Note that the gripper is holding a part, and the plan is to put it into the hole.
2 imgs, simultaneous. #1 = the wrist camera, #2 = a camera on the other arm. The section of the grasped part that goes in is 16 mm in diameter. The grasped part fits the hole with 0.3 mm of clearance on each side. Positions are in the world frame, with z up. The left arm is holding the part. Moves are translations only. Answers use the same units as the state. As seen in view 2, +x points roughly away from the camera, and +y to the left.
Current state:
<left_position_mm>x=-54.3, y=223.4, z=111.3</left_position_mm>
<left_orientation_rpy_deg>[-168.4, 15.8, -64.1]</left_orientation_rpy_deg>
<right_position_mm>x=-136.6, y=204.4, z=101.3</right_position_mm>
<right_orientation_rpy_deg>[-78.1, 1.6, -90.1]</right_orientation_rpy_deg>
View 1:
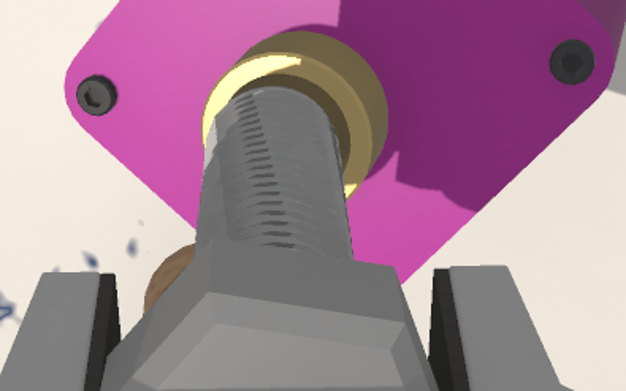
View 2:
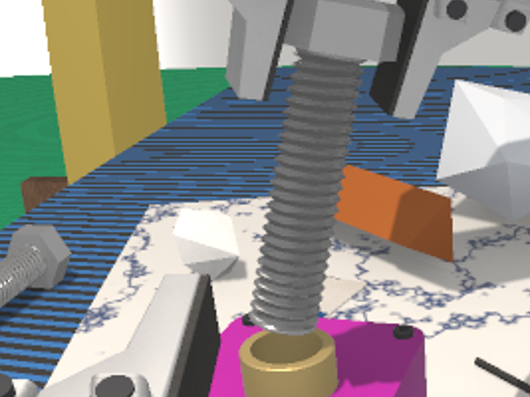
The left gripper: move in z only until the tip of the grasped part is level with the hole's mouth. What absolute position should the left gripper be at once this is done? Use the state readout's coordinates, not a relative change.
x=-54.3, y=223.4, z=105.8
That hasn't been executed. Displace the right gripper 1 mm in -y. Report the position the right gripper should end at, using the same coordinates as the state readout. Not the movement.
x=-136.6, y=203.4, z=101.3
